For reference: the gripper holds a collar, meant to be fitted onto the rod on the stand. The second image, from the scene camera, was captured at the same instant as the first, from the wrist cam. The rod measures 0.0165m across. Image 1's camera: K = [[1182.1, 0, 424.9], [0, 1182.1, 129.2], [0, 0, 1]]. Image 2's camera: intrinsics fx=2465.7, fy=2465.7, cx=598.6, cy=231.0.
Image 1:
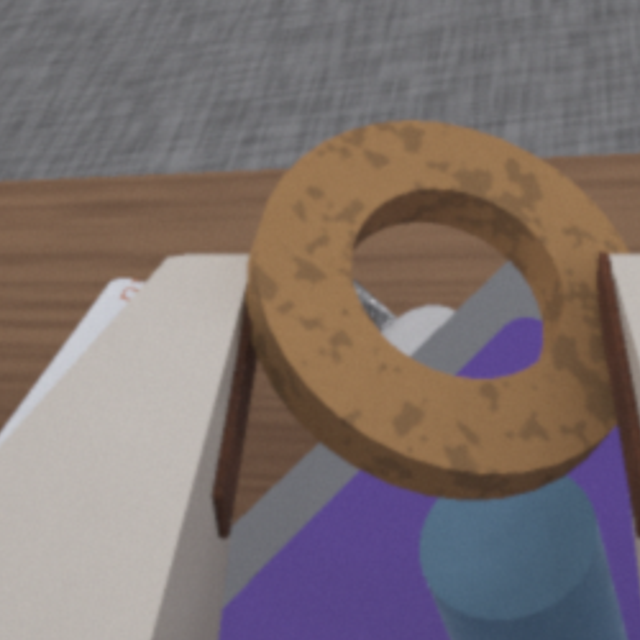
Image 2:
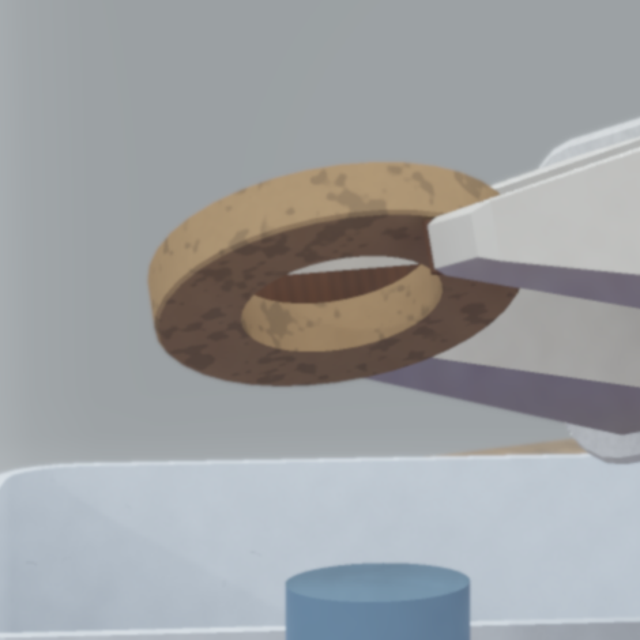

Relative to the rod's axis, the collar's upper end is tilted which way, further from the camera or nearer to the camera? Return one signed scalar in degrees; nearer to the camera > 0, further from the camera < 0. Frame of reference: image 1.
21

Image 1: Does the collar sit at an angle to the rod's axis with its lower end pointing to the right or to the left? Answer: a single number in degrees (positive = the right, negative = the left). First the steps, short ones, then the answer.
Lower end at [441, 311]
10 mm back along its center line: [481, 241]
If it were straight, that would be at [411, 219]
The difference has a component of 58.7 px to the right
At about 13.06 px/mm, that's 58.7 / 13.06 = 4.5 mm
Its upper end leans asin(4.5 / 10) = 27° that way, so its lower end points to the left
So: -27

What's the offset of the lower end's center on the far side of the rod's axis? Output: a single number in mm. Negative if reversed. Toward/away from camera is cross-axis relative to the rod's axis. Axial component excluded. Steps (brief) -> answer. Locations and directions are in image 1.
Image 1: lower end at [441, 311], rod at [507, 536]
Image 2: lower end at [342, 305], rod at [377, 581]
Let g be the gap along the axis, d the offset away from image 1's camera, and s the offset to the right in image 1
s ≈ 0.7 mm
In image 1 it looks 18.1 mm out along the axis: 0.6 g + 0.8 d = 18.1
In image 2 it looks 24.0 mm out along the axis: 0.98 g - 0.17 d + 0.13 s = 24.0
Solving: g = 25.1 mm, d = 3.8 mm
So: 3.8
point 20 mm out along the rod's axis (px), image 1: [458, 388]
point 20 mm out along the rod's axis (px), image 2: [376, 359]
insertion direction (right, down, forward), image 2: [0.00, 1.00, 0.07]
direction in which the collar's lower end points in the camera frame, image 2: [0.21, 0.87, -0.45]
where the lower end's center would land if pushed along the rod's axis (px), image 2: [344, 588]
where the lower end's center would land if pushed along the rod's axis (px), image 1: [503, 500]

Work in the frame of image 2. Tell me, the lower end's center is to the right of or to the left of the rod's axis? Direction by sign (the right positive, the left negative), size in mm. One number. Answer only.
-2.9

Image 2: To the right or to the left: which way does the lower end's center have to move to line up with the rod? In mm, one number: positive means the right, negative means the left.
2.9
